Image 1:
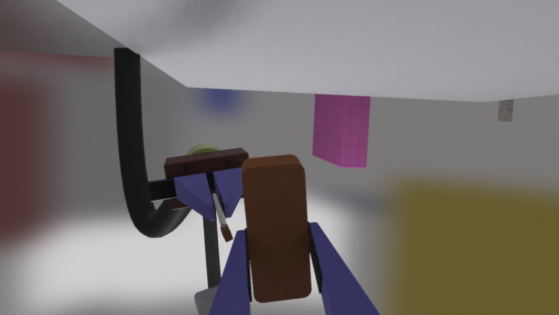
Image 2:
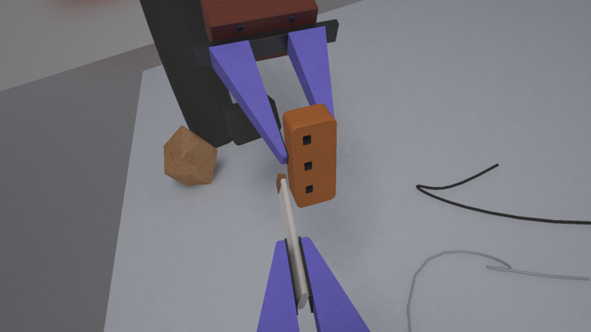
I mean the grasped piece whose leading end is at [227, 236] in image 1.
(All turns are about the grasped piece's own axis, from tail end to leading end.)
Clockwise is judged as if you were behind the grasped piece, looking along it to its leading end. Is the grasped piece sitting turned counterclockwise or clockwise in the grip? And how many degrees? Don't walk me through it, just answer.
clockwise, 17°
